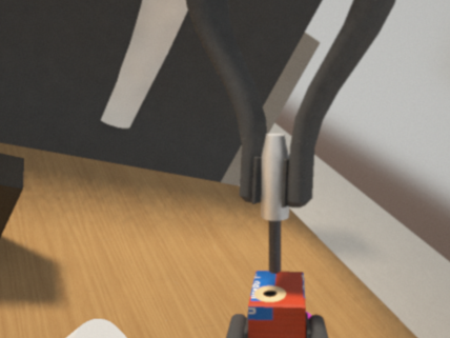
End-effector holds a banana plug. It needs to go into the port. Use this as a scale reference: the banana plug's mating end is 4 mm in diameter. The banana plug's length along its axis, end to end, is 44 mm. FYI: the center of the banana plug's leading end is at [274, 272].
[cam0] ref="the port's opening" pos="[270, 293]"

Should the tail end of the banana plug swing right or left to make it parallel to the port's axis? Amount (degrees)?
0 deg
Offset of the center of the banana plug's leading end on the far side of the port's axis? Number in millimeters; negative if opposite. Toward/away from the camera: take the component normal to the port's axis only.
+1.8
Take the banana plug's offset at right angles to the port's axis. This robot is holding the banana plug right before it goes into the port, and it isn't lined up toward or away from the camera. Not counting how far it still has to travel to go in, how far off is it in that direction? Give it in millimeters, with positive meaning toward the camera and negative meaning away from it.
-1.8 mm
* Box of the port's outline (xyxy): [262, 290, 277, 297]
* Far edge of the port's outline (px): [270, 290]
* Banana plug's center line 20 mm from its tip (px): [275, 210]
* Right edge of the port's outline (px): [277, 293]
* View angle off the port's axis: 63 deg
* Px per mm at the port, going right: 3.2
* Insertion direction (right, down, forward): [-0.01, 1.00, 0.07]
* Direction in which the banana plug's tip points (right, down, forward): [-0.01, 1.00, 0.07]
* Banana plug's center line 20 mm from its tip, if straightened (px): [275, 210]
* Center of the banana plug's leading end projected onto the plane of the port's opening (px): [274, 290]
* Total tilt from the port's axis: 0 deg
